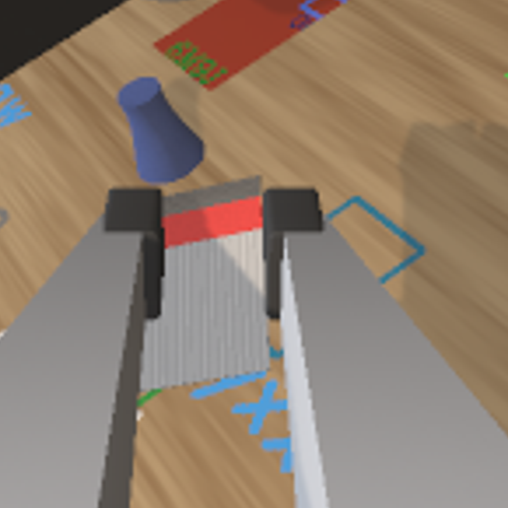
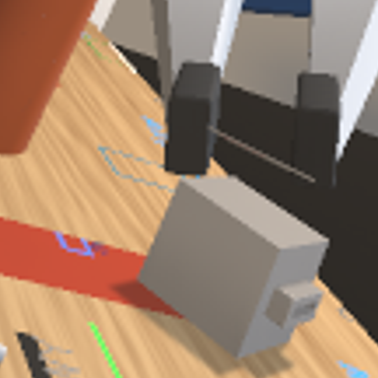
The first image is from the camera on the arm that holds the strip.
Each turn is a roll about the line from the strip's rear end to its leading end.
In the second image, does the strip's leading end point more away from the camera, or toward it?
toward

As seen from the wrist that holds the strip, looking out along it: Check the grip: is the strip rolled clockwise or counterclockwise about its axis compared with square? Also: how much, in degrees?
19° counterclockwise

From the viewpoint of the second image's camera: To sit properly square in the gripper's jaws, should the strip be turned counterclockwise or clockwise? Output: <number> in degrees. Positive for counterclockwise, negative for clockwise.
+19

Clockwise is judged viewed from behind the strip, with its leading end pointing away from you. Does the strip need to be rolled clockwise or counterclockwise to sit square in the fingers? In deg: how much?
19° clockwise

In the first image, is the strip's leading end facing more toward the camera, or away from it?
away

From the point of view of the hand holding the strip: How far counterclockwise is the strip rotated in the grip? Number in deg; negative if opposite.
+19
